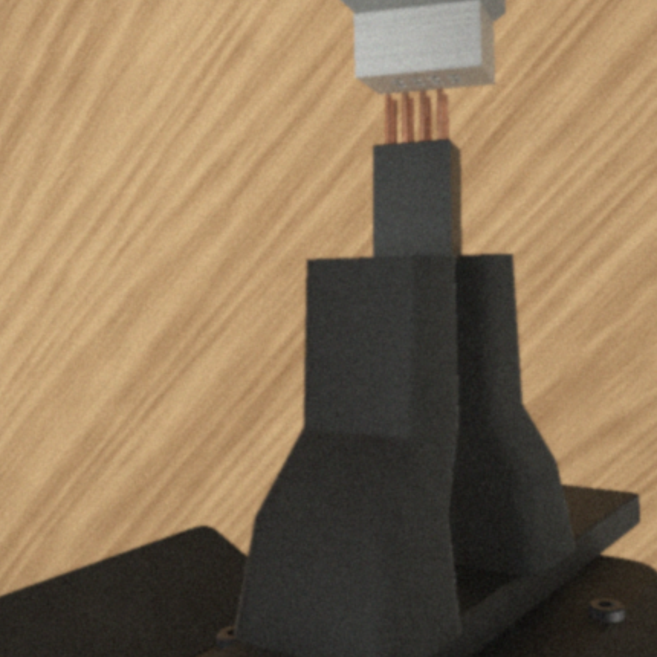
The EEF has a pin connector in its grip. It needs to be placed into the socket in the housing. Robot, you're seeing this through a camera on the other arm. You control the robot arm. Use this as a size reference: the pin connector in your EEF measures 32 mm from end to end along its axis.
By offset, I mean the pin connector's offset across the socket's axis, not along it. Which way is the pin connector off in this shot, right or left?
It's off to the left.
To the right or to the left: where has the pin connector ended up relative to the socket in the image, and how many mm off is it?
To the left, 1 mm
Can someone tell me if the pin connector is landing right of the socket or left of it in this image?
It's landing left of it.
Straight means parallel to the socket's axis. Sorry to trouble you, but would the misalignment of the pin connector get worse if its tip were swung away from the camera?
Yes
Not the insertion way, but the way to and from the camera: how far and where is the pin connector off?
7 mm too far from the camera
